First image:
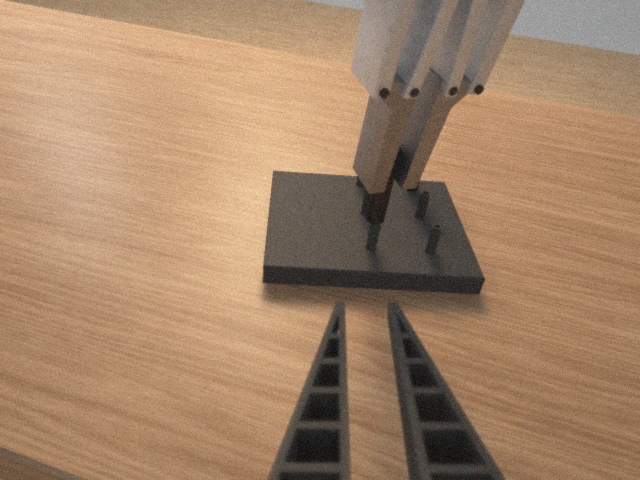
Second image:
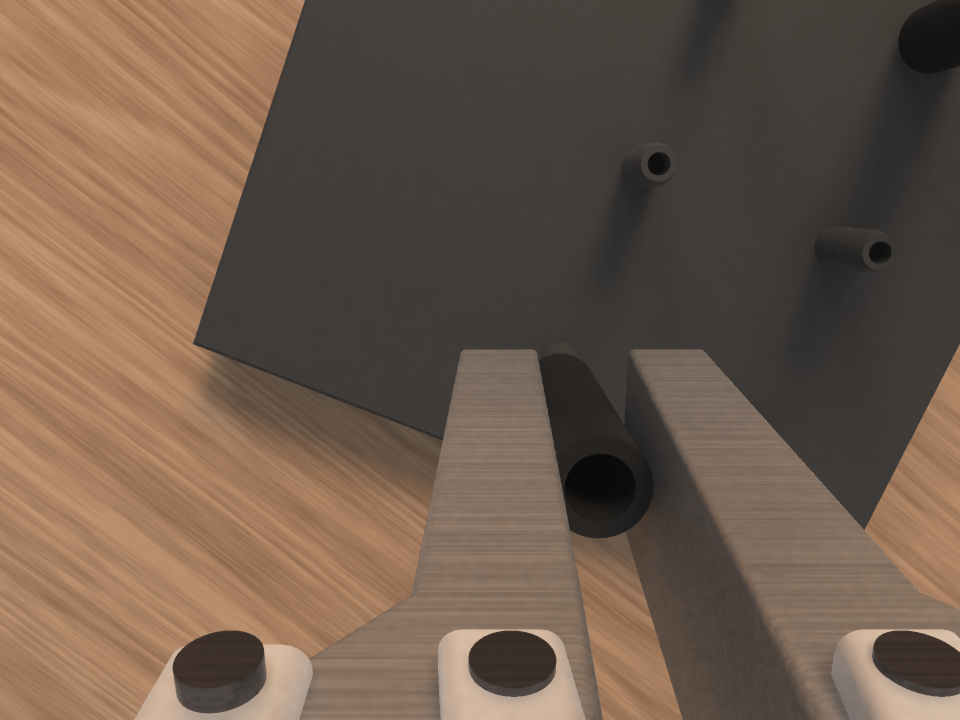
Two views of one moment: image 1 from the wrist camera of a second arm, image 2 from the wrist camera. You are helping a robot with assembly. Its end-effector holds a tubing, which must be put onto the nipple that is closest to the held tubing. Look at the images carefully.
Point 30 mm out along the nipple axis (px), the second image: (581, 435)

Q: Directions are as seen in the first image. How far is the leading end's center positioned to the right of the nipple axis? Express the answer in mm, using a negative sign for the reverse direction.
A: -1.0

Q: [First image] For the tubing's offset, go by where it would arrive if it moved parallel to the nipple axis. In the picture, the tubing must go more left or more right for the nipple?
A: More right
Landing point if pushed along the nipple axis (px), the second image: (558, 383)
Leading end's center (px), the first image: (374, 219)
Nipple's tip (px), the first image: (375, 222)

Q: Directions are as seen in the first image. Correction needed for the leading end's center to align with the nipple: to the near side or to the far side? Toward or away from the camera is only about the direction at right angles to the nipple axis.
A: Far side

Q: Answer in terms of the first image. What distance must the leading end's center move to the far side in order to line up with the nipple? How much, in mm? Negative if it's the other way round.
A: 0.8

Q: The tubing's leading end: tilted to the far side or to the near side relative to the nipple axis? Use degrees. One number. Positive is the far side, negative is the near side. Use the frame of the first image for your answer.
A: -1
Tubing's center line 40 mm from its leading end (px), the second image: (591, 467)
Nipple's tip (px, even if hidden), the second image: (566, 383)
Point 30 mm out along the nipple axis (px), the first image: (384, 178)
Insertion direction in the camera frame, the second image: [0.04, -0.19, 0.98]
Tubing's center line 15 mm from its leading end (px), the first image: (379, 197)
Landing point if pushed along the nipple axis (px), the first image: (374, 223)
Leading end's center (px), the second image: (559, 387)
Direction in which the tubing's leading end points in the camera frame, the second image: [0.00, -0.19, 0.98]

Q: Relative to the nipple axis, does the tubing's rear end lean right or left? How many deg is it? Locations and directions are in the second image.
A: Right, 2°

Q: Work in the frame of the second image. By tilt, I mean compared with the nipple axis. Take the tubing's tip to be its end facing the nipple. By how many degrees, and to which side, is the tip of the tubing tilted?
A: 2° to the left
